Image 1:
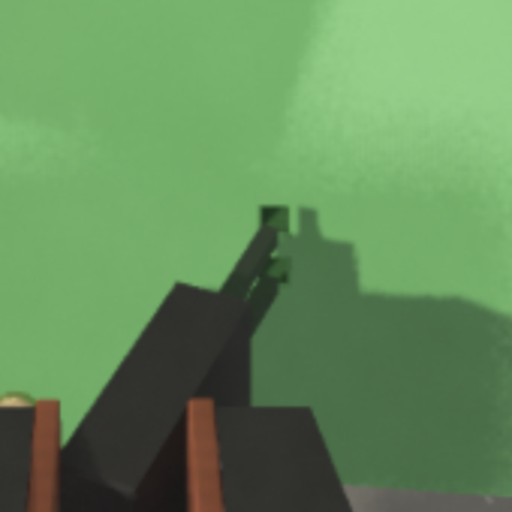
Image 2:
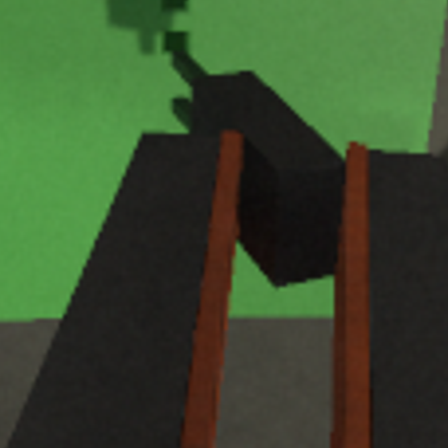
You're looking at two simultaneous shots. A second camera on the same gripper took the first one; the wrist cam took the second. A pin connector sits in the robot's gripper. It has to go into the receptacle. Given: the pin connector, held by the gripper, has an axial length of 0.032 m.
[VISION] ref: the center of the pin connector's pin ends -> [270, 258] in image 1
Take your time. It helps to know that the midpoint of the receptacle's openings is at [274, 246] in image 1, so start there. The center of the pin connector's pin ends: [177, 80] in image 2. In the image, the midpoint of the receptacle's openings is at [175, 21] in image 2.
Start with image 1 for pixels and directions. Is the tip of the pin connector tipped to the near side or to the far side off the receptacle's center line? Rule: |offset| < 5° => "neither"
near side
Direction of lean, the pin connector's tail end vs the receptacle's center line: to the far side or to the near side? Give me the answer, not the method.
far side
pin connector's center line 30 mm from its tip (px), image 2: [299, 214]
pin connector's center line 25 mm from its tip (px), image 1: [142, 465]
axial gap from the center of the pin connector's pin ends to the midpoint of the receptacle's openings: 7 mm
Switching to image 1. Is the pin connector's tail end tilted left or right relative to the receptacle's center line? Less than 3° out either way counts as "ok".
left
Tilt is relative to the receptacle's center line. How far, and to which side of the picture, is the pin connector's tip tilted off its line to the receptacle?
18° to the right
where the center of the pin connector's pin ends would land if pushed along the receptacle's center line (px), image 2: [176, 47]
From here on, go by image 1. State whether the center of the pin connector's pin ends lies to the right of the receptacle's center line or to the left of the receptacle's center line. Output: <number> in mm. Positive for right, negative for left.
0
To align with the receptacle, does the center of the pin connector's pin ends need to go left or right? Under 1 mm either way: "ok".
ok
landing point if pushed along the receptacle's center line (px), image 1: [273, 215]
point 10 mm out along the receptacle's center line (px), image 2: [177, 69]
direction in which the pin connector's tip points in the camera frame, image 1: [0.43, -0.40, 0.81]
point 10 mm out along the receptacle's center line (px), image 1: [269, 310]
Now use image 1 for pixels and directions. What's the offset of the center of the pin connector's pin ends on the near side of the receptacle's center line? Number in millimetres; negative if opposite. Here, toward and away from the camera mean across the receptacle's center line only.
+3
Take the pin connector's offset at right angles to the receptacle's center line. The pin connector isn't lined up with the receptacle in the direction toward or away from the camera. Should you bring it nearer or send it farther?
Farther
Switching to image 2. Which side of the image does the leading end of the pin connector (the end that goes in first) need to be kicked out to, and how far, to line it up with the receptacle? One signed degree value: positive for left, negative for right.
-19°
